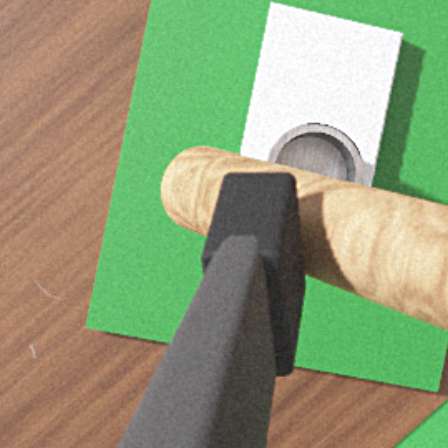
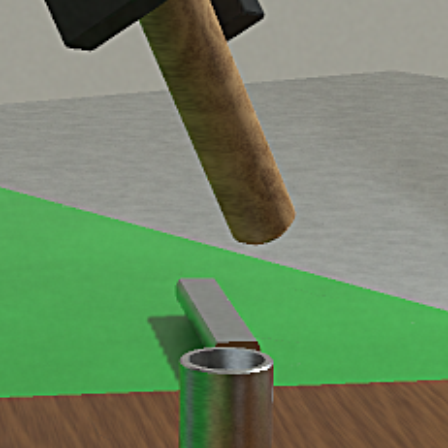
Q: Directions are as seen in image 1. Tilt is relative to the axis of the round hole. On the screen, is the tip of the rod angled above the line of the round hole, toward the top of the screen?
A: Yes
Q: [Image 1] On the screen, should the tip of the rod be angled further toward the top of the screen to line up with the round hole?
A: No
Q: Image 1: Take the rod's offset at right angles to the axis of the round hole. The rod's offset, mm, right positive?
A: -21.8 mm
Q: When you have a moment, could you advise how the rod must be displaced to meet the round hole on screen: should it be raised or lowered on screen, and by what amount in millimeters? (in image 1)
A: Raised, 2.9 mm
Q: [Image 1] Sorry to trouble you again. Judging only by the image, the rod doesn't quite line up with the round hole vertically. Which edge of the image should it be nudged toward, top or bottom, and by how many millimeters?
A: Top, 2.9 mm
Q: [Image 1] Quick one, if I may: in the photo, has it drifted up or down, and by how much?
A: Down, 2.9 mm
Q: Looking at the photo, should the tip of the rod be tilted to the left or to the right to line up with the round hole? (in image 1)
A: To the right.
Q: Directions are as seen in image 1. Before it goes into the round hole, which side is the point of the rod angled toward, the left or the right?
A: It's angled toward the left.
